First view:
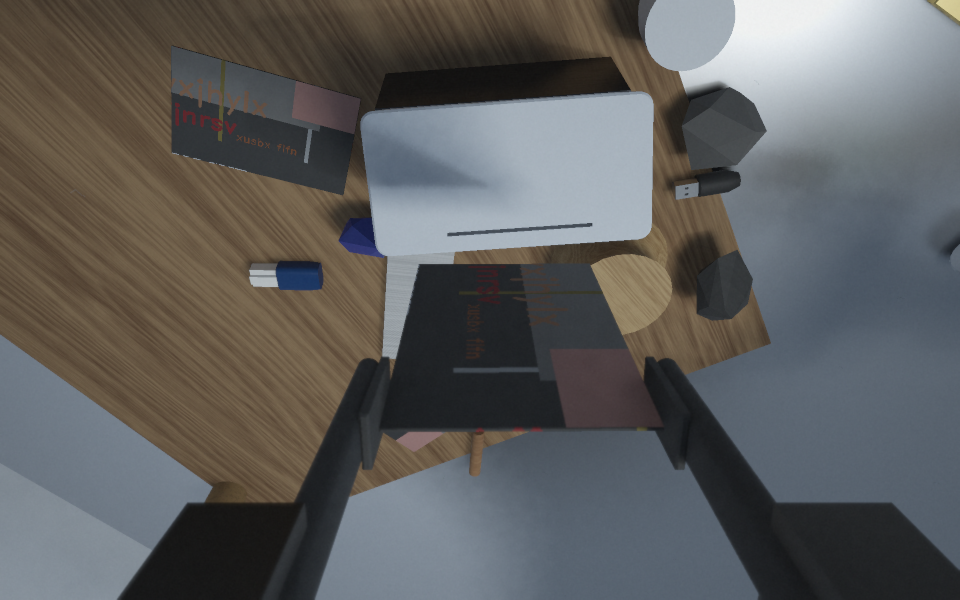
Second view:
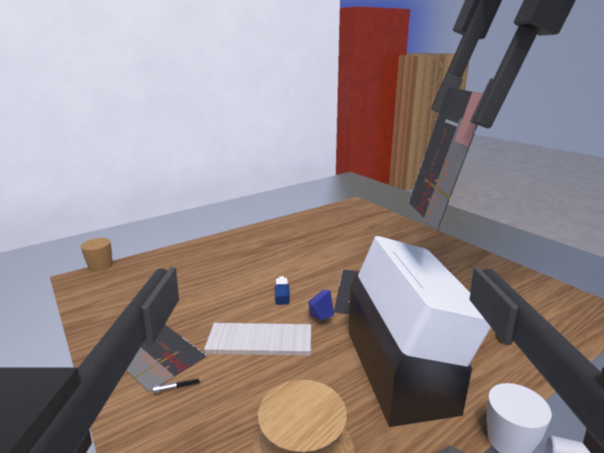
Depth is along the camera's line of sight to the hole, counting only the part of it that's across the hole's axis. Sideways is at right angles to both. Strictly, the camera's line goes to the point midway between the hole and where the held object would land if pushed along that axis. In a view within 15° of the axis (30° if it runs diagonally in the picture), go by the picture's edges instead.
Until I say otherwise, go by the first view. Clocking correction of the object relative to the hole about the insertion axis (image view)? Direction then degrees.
CCW 4 deg
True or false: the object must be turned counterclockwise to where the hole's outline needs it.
True
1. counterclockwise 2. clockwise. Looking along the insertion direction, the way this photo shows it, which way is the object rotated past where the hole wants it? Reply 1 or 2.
2
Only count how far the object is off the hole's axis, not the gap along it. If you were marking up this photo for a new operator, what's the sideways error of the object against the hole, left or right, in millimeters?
Left, 6.9 mm
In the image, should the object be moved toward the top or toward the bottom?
Top
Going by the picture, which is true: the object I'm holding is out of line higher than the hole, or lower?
lower
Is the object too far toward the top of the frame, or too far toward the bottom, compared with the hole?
Too far toward the bottom
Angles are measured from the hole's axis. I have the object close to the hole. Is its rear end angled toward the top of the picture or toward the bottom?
Bottom
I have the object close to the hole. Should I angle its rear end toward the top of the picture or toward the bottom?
Top
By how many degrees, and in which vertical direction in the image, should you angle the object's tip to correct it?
6° down
